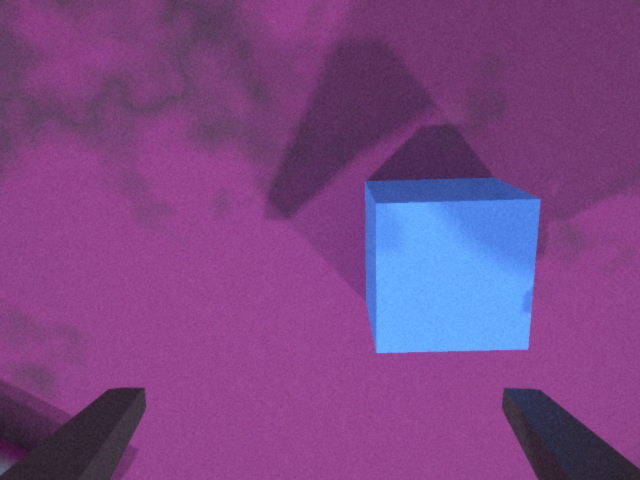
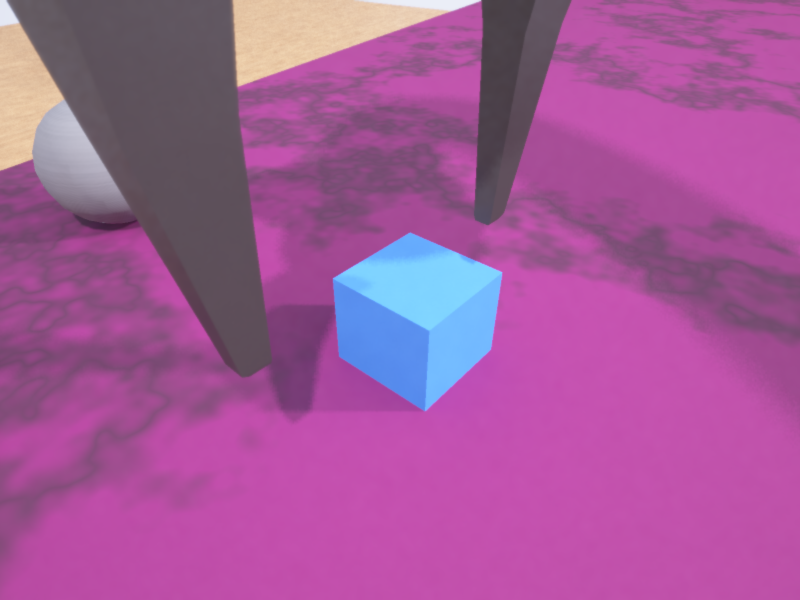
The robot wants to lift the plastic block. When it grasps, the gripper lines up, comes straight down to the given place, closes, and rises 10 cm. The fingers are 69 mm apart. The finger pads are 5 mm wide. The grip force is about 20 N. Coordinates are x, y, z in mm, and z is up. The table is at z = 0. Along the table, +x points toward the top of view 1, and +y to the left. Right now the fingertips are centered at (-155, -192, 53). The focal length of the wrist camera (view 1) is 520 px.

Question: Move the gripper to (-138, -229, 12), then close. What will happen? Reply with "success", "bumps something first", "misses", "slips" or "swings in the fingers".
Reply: success
